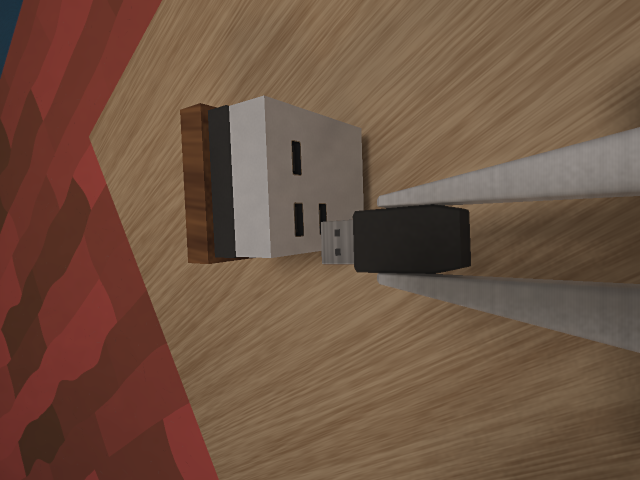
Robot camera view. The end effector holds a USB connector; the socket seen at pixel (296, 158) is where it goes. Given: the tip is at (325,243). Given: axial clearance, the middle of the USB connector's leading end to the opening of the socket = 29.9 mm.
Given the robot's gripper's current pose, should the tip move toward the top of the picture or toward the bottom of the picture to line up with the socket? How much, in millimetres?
Up, 28.2 mm

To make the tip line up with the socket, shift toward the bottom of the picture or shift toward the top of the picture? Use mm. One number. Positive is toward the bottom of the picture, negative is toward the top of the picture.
-28.2

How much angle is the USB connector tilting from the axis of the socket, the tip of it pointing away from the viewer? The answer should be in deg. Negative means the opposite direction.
0

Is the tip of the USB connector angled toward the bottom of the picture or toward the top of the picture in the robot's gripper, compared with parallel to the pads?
Down

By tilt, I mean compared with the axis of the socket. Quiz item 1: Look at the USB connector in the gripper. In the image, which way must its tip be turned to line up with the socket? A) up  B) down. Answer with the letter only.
A

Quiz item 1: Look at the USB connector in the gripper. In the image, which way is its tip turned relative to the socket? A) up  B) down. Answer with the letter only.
B

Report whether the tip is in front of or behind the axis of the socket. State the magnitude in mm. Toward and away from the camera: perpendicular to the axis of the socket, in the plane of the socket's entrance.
In front, 27.5 mm

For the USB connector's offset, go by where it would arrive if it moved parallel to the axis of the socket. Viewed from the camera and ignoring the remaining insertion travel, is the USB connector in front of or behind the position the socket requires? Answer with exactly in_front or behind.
in_front
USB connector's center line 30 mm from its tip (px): (426,239)
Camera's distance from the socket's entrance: 15.1 cm
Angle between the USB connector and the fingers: 2°
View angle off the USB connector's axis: 54°
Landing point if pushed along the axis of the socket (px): (251,242)
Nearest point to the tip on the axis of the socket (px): (365,147)
